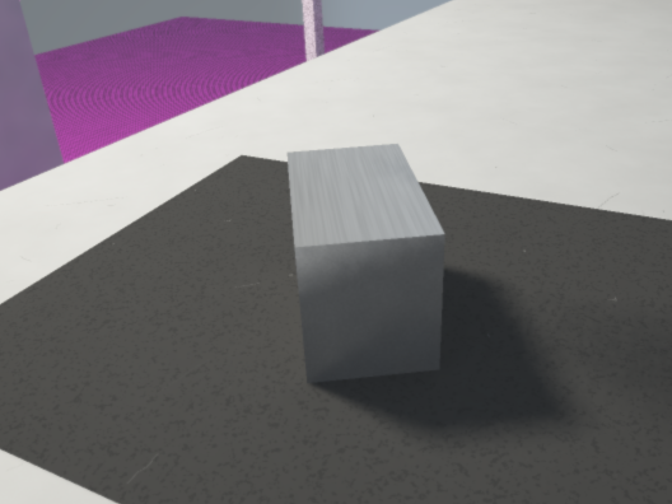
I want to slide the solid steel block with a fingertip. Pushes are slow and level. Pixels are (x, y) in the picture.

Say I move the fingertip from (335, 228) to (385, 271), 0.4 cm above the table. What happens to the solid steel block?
It slides, and turns clockwise by about 25° (seen from above).
